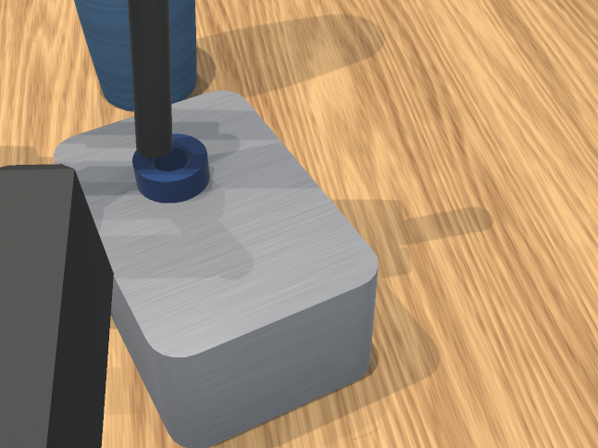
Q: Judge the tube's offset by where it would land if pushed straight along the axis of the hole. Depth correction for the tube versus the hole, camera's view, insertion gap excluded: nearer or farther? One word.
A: nearer

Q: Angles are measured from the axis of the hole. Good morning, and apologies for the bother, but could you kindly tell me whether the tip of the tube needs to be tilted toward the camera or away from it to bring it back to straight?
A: Away

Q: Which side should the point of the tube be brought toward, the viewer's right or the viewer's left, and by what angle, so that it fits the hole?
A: The viewer's right, 6°

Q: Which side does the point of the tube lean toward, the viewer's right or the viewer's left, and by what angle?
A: The viewer's left, 6°

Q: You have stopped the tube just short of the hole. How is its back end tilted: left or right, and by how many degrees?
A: Right, 6°

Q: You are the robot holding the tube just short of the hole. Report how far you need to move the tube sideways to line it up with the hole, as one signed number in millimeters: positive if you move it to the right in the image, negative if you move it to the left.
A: +3 mm
